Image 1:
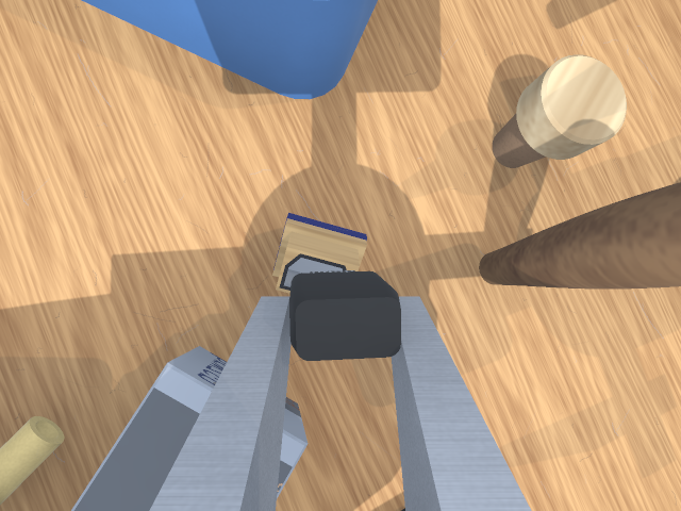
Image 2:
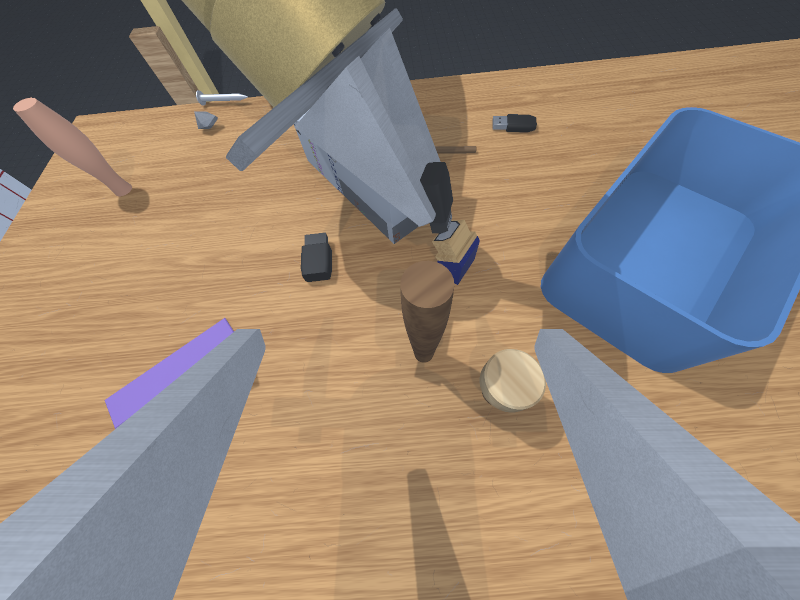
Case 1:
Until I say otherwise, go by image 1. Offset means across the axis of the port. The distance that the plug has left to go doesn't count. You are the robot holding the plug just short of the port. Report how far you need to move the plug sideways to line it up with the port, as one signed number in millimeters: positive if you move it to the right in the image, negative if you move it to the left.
-4.1 mm
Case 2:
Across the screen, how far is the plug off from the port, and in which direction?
4.1 mm to the right
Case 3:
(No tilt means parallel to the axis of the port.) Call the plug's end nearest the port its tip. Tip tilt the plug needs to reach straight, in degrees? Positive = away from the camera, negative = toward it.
-18°
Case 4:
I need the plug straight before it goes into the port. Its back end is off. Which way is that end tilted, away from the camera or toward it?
Toward the camera.
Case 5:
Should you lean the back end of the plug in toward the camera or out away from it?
away
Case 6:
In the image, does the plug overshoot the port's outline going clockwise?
No.
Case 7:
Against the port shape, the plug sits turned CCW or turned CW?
CCW
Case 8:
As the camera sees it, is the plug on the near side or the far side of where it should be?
the near side
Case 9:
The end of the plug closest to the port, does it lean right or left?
It leans left.
